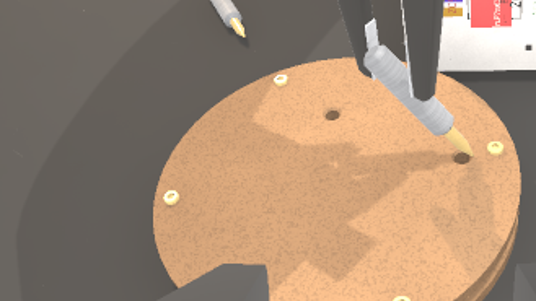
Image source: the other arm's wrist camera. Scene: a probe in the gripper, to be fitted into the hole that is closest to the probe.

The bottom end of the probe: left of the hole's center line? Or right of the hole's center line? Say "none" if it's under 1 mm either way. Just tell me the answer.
right
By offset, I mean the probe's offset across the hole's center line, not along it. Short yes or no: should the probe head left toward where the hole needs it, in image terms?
Yes
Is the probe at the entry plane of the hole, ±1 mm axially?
yes
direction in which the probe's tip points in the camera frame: [0.63, 0.62, 0.46]
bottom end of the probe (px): (473, 155)
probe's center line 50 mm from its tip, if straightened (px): (471, 53)
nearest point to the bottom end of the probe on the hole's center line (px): (462, 155)
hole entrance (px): (462, 156)
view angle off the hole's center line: 42°
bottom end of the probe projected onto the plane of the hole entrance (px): (473, 156)
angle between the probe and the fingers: 34°
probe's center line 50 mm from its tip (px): (390, 71)
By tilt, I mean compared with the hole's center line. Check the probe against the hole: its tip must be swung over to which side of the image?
Left
